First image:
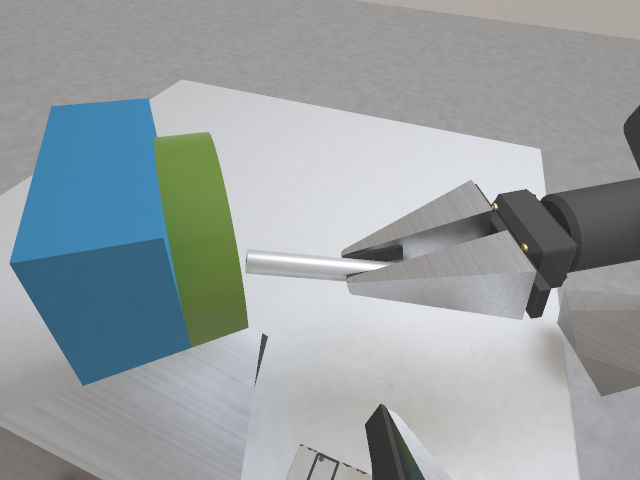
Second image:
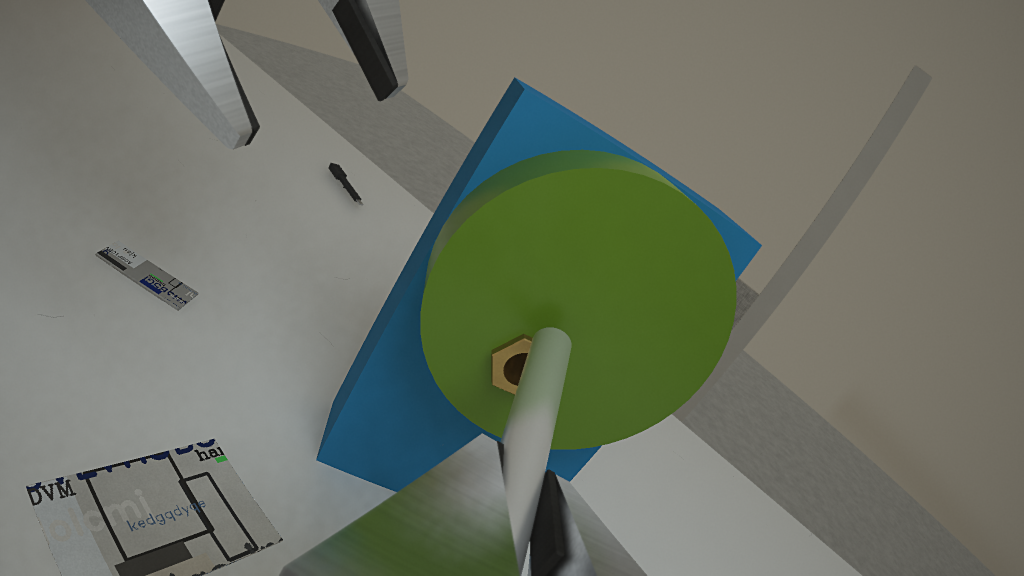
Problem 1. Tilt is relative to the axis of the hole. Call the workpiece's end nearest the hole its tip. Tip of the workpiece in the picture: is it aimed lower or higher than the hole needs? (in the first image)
higher

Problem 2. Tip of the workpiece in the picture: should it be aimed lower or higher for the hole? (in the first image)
lower

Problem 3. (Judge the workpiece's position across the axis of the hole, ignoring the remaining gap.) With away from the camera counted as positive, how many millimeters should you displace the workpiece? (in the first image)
10.5 mm

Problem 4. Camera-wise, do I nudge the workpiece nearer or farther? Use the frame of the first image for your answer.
farther

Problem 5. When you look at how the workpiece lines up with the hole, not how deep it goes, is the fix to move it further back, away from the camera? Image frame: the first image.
Yes

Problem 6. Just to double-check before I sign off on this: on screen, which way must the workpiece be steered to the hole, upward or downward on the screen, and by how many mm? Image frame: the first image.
Downward, 11.0 mm
